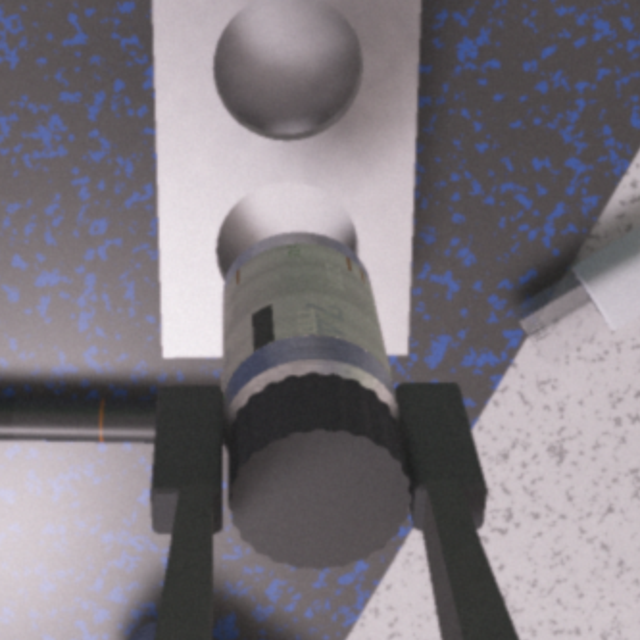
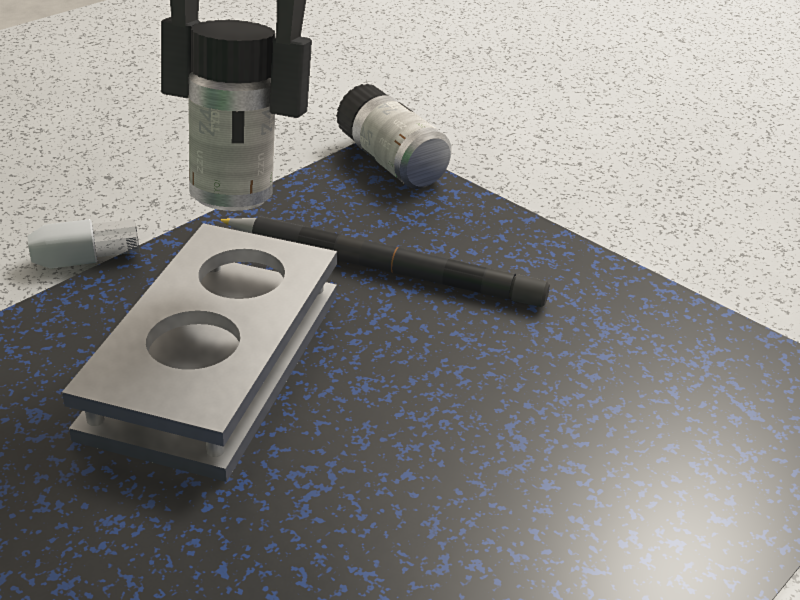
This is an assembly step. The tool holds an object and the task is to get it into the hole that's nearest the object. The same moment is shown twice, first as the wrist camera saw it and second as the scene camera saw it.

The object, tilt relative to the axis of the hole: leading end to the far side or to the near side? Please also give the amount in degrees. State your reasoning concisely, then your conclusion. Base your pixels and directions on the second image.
If it were straight, the object would be seen about 58° from end-on
It's seen about 68° from end-on
Its tail end leans 68 - 58 = 10° to the far side, so its leading end points to the near side
=> near side, 10°

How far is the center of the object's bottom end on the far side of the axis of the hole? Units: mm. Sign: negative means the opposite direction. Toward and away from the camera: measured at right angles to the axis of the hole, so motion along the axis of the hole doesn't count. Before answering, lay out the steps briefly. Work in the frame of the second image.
The second image: leading end at (230,197), hole at (241,273)
The first image: leading end at (296,290), hole at (287,251)
Let g be the gap along the axis, d the offset away from the second image's camera, and s the offset to the right in the second image
s ≈ -2.0 mm
In the second image it looks 23.3 mm out along the axis: 0.81 g + 0.58 d = 23.3
In the first image it looks 6.8 mm out along the axis: 0.35 g + 0.89 d + 0.29 s = 6.8
Solving: g = 31.8 mm, d = -4.2 mm
=> -4.2

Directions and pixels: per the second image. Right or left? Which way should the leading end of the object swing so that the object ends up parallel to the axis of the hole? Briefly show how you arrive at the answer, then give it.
Leading end at (230,197)
50 mm back along its center line: (233,34)
If it were straight, that would be at (221,43)
The difference has a component of 12.4 px right
At about 3.6 px/mm, that's 12.4 / 3.6 = 3.4 mm
Its tail end leans asin(3.4 / 50) = 4° that way, so its leading end points left
=> right
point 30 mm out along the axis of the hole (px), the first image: (295,312)
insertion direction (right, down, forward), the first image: [0.00, -0.30, 0.95]
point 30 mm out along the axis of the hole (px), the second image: (237,194)
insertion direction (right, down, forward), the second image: [-0.04, 0.80, 0.60]
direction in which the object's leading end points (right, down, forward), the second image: [-0.08, 0.89, 0.46]
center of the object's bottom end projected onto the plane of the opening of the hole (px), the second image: (236,280)
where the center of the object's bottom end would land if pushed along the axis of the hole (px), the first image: (287,228)

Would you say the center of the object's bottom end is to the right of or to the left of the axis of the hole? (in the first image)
right

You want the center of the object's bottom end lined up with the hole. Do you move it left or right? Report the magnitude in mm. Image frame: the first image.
left, 0.6 mm
